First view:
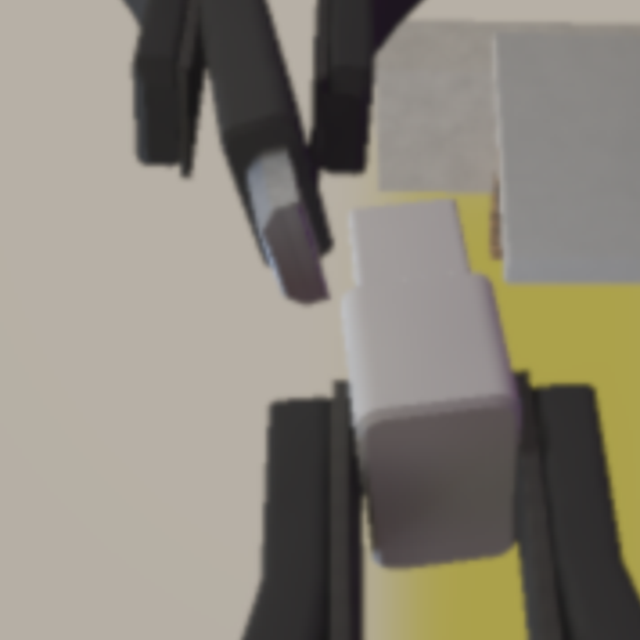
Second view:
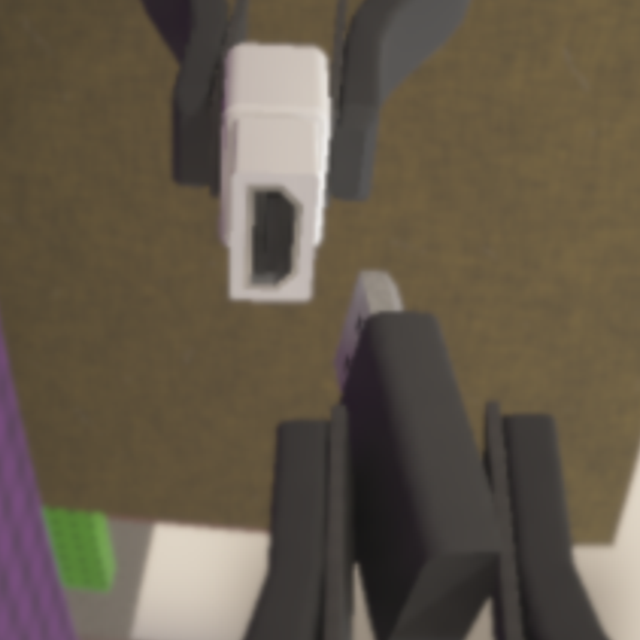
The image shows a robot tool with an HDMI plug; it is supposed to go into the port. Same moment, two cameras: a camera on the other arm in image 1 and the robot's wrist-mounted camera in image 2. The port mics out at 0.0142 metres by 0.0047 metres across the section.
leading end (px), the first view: (293, 260)
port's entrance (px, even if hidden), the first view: (407, 280)
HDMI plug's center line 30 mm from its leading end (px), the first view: (253, 78)
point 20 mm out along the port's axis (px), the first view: (384, 141)
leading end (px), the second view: (366, 317)
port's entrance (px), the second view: (272, 239)
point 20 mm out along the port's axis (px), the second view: (274, 372)
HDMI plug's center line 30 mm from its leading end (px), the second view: (422, 543)
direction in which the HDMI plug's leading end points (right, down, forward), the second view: [-0.23, -0.61, 0.75]
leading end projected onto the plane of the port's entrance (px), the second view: (361, 266)
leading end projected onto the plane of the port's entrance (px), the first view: (298, 321)
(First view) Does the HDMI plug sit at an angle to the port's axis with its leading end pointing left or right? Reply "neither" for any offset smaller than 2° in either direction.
right
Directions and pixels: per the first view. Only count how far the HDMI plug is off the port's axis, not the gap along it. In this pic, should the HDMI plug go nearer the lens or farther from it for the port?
Nearer
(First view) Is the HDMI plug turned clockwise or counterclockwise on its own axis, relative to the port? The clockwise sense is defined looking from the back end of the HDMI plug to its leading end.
clockwise
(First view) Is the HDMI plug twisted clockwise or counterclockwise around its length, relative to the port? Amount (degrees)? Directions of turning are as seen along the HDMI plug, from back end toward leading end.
clockwise, 8°
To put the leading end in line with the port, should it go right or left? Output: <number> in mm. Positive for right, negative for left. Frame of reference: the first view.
10.4
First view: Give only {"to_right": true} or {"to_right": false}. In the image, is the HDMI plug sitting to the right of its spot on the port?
{"to_right": false}
